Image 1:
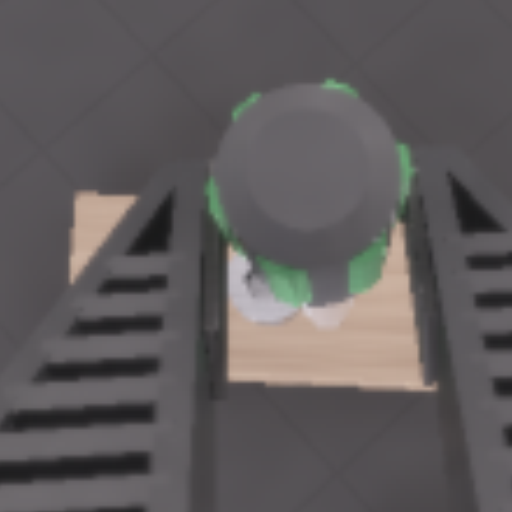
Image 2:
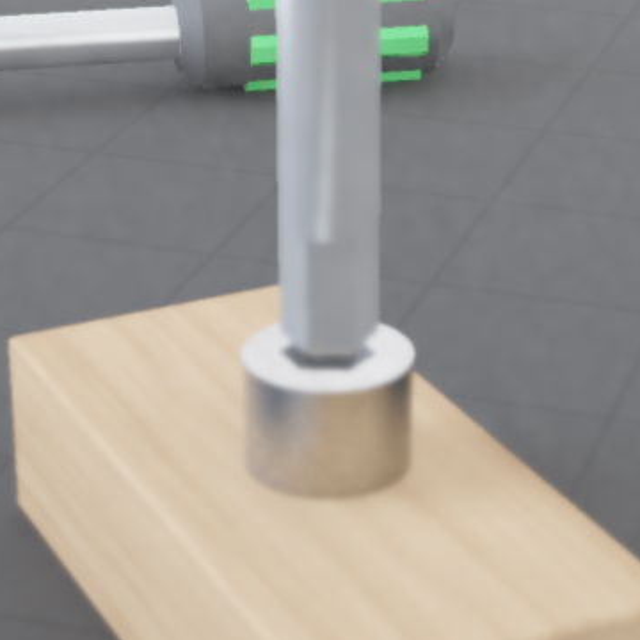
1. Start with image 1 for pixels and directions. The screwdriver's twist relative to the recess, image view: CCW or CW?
CCW
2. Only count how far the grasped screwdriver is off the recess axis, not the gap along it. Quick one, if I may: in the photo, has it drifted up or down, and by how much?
Down, 6 mm
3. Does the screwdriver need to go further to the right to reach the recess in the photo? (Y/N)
N
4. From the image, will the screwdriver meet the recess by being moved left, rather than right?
Yes
